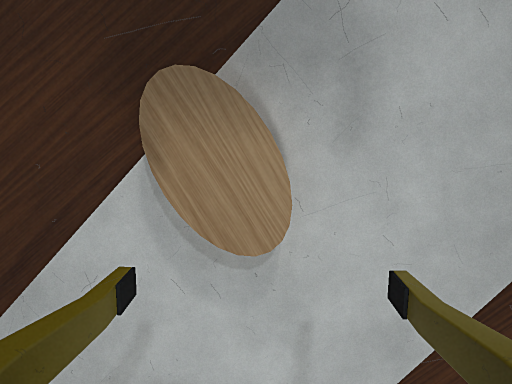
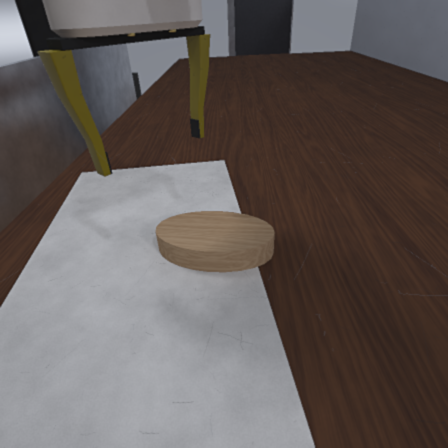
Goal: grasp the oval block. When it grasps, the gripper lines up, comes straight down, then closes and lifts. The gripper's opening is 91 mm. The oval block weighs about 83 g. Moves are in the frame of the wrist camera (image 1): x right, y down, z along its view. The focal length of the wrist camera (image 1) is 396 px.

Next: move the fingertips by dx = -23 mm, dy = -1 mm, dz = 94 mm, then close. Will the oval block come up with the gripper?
No
